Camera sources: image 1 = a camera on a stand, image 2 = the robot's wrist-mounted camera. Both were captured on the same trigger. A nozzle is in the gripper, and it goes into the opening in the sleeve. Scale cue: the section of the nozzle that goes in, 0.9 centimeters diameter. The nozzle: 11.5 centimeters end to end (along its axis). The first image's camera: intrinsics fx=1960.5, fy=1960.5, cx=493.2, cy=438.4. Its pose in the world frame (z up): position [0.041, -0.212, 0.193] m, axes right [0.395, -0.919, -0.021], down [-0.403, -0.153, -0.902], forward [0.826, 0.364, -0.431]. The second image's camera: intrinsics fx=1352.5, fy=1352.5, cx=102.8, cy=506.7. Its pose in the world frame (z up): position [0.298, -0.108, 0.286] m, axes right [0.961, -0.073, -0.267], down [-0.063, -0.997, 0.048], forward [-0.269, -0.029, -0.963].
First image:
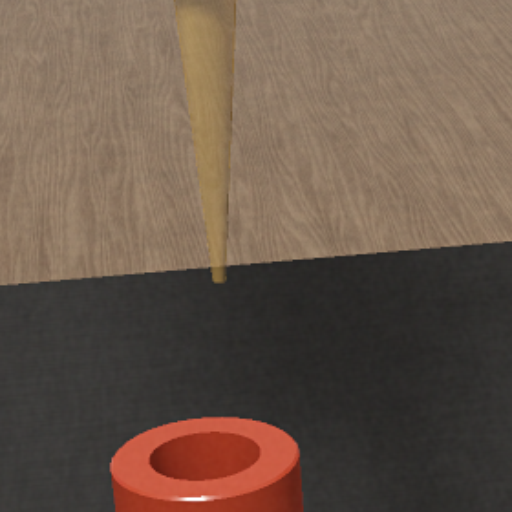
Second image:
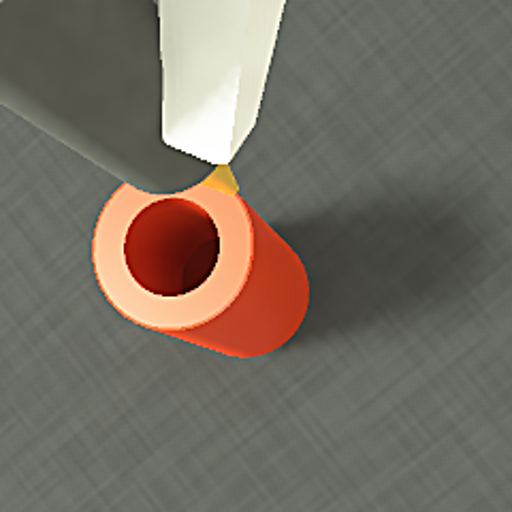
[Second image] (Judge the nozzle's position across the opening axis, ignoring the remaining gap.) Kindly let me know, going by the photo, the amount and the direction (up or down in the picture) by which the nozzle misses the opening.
Up, 4.9 mm

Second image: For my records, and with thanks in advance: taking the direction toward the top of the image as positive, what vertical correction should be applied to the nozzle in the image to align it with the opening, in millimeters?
-4.9 mm

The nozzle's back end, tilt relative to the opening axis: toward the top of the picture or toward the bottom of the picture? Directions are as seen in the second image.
down

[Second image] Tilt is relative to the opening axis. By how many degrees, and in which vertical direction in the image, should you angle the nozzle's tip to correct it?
1.9° down

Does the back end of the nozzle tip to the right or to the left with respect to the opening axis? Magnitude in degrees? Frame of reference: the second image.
0.8° right

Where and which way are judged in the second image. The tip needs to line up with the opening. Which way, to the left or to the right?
left

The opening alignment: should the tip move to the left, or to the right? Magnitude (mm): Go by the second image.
13.5 mm left
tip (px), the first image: (219, 280)
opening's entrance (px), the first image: (205, 455)
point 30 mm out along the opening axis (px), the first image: (186, 256)
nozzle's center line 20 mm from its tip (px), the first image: (212, 146)
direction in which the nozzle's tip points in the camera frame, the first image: [-0.01, 0.90, 0.43]
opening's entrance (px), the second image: (171, 247)
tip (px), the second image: (232, 188)
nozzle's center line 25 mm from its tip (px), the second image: (199, 159)
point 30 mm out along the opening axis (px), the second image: (124, 217)
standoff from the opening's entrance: 20.9 mm
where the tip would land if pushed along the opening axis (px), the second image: (255, 212)
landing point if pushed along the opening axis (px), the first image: (230, 413)
